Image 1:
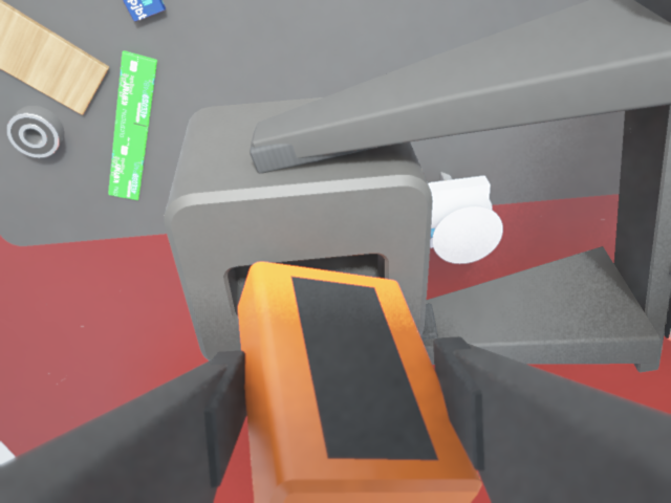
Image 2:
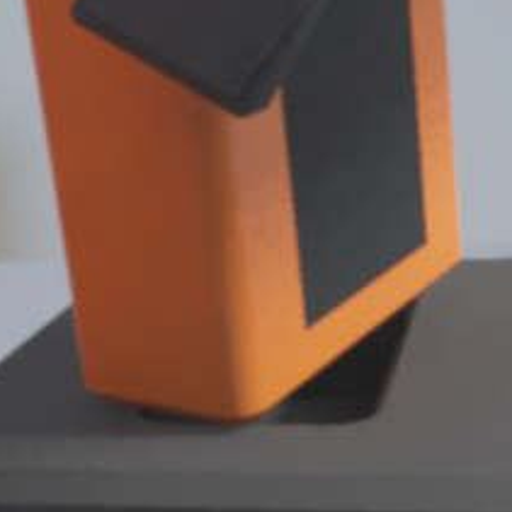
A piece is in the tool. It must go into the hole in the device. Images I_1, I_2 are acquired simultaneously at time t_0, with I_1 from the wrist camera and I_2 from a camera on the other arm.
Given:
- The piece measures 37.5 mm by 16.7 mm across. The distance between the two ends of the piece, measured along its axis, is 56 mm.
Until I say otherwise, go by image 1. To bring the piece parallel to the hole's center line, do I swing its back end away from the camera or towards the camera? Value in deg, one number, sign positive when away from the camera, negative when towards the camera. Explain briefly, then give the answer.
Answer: If it were straight, the piece would be seen about 42° from end-on
It's seen about 44° from end-on
Its back end leans 44 - 42 = 2° away from the camera, so its leading end points towards the camera
Answer: -2
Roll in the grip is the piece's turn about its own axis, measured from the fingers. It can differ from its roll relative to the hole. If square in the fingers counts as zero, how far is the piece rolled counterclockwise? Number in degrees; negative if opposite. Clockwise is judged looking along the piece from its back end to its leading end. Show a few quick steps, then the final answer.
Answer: Across its leading end, its midline runs from (249, 284) to (382, 301)
Square in the fingers, that would run from (248, 305) to (387, 282)
So it's rolled about 22° clockwise
Answer: -22
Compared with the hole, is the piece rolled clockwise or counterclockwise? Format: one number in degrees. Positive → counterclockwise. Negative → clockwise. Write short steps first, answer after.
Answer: Across its leading end, its midline runs from (249, 284) to (382, 301)
Matched to the hole, that would run from (248, 305) to (387, 282)
So it's rolled about 22° clockwise
Answer: -22
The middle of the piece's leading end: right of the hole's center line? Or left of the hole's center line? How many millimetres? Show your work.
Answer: Leading end at (318, 293), hole at (308, 289)
Gap along the axis ≈ 1.9 mm
Pushed straight in, it lands at (318, 288)
Its miss has a component of 9.7 px right
Scale that way ≈ 4.05 px/mm
Offset = 9.7 / 4.05 = 2.4 mm
Answer: 2.4 mm right
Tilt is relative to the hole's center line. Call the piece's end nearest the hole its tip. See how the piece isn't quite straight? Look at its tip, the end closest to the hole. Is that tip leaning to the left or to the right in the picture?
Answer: Left
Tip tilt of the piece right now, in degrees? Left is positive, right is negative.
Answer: +6°
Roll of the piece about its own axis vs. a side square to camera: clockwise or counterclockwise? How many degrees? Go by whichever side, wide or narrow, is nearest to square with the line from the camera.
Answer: 29° clockwise
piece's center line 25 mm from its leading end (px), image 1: (339, 373)
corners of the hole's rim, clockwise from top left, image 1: (225, 270), (385, 254), (385, 307), (236, 322)
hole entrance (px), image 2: (297, 341)
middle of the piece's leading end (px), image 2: (291, 328)
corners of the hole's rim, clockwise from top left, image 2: (247, 284), (415, 282), (367, 421), (138, 419)
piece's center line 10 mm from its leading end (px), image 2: (279, 218)
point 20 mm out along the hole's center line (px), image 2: (282, 117)
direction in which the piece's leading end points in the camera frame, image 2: [0.10, 0.95, 0.29]
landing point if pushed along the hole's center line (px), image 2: (292, 349)
